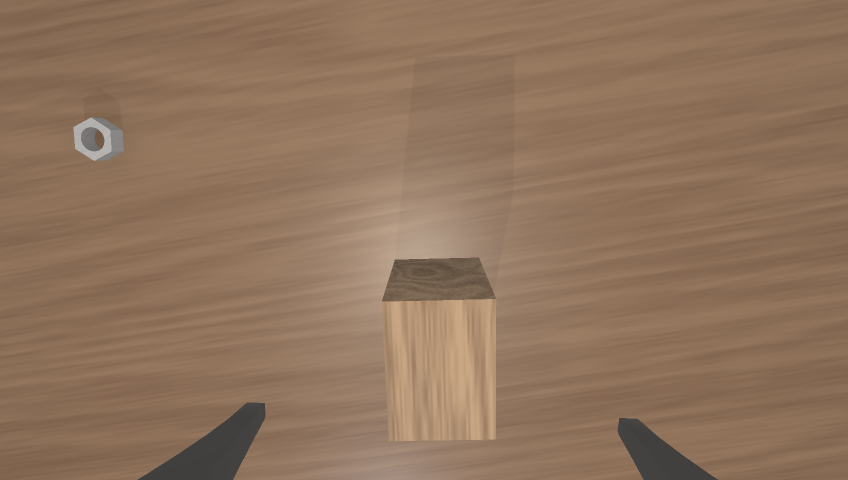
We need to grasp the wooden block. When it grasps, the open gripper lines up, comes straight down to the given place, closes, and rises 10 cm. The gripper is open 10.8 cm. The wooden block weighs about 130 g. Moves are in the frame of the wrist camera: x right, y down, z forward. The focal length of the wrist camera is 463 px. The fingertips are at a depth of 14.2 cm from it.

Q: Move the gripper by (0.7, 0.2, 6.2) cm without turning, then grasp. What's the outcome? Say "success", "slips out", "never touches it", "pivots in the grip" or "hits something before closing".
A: success
